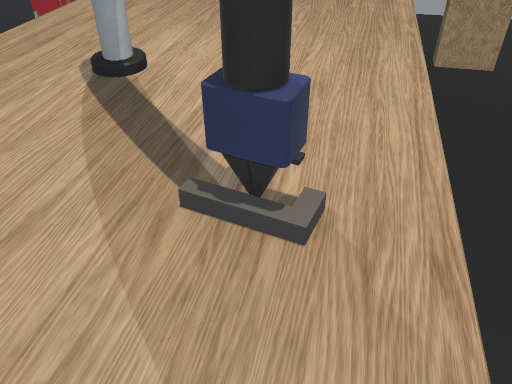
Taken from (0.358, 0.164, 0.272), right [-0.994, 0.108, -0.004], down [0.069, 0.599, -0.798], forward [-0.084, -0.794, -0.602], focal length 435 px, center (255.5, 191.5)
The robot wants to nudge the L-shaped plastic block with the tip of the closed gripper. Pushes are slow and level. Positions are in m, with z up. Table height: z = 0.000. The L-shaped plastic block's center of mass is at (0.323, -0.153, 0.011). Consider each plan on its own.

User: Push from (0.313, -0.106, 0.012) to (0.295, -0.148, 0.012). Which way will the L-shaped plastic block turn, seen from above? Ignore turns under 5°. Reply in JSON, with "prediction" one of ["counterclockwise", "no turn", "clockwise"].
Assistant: {"prediction": "counterclockwise"}

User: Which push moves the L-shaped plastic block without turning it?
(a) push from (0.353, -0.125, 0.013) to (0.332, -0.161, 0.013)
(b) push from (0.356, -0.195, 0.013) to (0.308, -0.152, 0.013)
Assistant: (b)

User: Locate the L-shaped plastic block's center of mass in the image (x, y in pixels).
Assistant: (257, 209)

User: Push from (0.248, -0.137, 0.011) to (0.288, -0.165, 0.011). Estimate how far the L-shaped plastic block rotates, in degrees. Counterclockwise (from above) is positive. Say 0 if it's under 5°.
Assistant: 13

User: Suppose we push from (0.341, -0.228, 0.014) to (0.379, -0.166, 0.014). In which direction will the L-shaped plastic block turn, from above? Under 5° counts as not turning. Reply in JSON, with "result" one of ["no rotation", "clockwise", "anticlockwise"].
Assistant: {"result": "anticlockwise"}

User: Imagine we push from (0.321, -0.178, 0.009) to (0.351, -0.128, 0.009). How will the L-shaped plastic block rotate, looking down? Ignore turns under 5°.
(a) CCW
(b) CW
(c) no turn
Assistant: a

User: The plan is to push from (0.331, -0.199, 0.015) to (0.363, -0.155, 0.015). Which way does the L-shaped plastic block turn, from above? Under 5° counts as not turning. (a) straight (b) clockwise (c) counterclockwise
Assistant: c

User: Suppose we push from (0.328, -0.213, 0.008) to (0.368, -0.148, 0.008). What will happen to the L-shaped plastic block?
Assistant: It slides, and turns counterclockwise by about 30° (seen from above).

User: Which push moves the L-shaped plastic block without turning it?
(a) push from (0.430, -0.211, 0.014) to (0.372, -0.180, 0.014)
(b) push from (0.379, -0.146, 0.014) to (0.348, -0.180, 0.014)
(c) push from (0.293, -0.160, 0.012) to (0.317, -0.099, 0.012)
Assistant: (a)

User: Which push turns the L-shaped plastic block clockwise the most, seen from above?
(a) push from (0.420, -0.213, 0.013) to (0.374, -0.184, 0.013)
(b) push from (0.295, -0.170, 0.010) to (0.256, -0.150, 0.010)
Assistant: (b)
